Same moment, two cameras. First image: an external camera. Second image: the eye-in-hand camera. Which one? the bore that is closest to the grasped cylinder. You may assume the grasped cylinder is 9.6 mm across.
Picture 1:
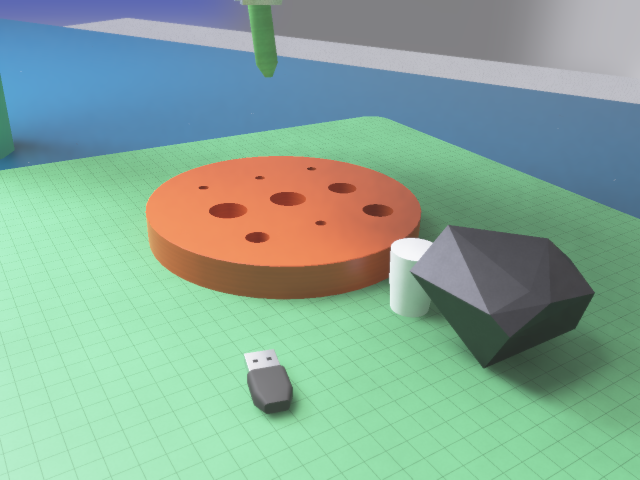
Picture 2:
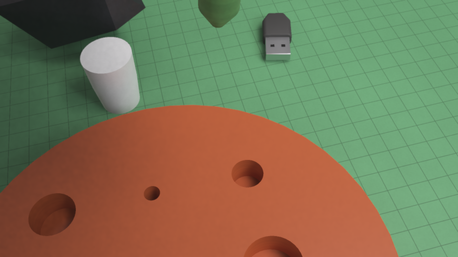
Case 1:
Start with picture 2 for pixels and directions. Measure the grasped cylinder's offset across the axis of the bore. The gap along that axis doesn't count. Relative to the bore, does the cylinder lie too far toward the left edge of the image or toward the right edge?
It lies too far toward the left edge.
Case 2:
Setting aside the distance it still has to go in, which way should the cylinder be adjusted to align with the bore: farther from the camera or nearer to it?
Farther
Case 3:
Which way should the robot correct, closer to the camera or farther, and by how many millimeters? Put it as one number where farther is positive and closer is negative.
+3.1 mm
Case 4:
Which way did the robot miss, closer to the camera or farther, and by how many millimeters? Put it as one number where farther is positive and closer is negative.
-3.1 mm
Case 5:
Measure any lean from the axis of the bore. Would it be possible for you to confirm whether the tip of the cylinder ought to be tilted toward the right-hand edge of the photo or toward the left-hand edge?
It ought to be tilted toward the right-hand edge.
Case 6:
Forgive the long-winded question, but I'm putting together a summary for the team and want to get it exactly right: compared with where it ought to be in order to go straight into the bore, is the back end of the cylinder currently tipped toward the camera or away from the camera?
Toward
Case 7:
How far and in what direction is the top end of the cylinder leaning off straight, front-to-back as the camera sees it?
7° toward the camera
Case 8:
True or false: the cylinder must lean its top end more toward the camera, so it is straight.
False
